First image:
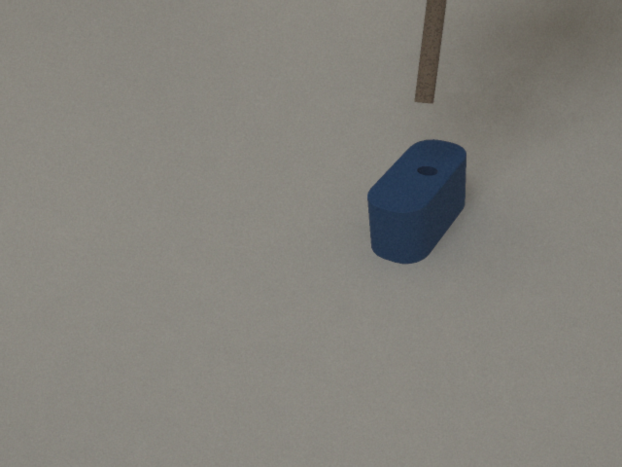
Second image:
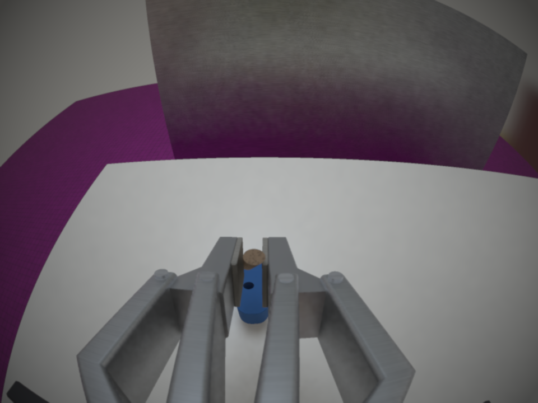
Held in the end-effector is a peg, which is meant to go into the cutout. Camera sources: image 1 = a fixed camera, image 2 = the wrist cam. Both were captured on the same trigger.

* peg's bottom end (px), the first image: [423, 102]
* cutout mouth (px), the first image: [427, 170]
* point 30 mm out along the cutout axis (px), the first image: [426, 101]
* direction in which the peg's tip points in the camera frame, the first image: [-0.09, 0.98, 0.20]
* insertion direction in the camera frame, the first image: [0.12, 0.78, 0.61]
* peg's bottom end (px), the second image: [247, 266]
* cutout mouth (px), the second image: [248, 285]
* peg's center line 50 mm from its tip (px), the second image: [250, 262]
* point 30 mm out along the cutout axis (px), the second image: [245, 265]
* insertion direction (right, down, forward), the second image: [0.00, 0.72, 0.70]
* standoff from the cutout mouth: 29.3 mm
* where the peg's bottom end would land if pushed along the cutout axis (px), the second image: [250, 285]
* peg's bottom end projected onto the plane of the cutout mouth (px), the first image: [424, 170]
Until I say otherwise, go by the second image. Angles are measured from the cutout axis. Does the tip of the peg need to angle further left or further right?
Further right
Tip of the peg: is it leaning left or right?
Left.
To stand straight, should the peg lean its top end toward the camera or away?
away
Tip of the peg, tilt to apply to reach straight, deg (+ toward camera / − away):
29°
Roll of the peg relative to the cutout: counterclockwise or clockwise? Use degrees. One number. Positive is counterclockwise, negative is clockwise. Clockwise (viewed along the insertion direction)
-3
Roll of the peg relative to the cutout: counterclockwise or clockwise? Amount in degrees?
clockwise, 3 degrees
